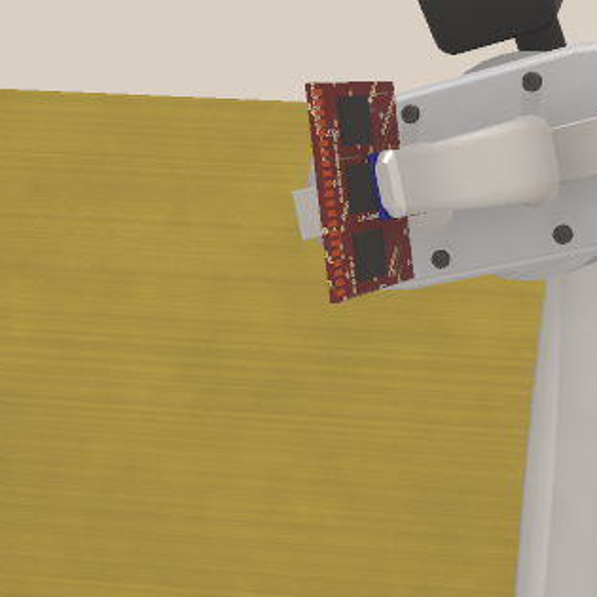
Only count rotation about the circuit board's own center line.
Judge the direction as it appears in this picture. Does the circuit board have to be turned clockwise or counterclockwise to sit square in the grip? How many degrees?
Counterclockwise, 7°
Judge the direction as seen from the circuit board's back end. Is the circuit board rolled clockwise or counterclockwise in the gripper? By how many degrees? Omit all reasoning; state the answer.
Counterclockwise, 7°
